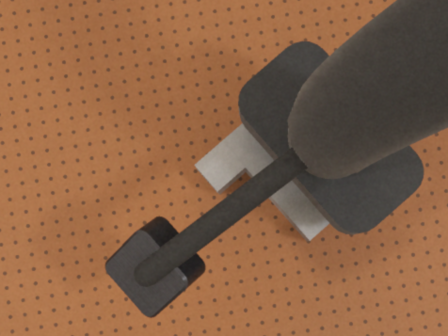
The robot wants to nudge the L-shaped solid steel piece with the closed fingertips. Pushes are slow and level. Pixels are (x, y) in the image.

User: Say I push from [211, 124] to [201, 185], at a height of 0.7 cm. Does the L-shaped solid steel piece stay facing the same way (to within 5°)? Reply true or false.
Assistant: false
